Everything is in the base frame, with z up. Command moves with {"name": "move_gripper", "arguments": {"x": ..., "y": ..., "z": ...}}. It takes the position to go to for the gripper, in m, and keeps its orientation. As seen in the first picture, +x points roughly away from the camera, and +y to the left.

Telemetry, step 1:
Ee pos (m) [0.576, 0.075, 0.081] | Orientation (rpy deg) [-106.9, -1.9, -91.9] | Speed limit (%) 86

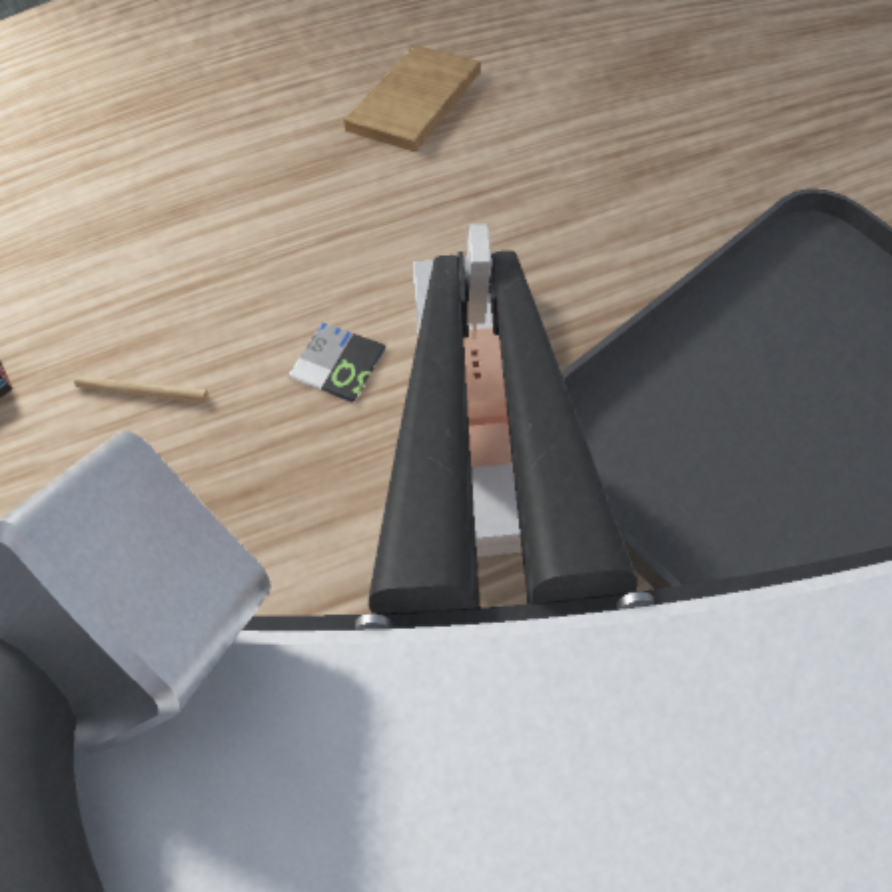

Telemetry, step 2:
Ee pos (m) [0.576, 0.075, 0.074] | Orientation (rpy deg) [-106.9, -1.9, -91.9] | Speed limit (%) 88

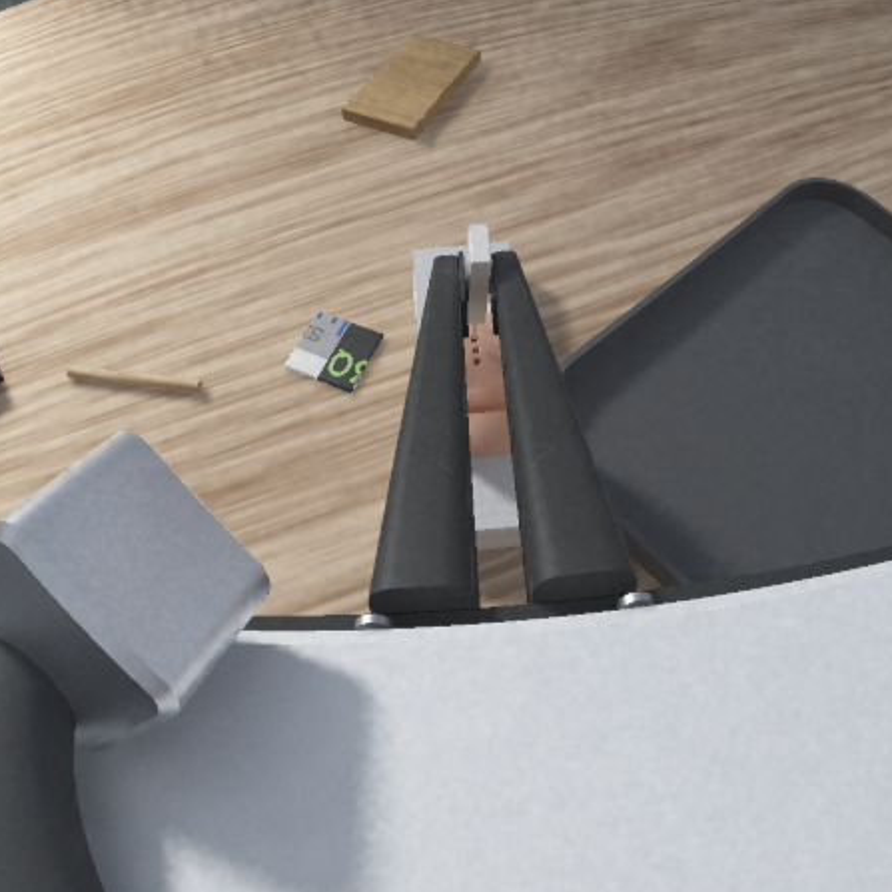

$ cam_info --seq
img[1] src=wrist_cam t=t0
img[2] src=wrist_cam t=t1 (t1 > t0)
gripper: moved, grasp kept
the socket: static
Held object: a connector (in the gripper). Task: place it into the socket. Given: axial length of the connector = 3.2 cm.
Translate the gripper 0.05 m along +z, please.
{"name": "move_gripper", "arguments": {"x": 0.576, "y": 0.075, "z": 0.124}}
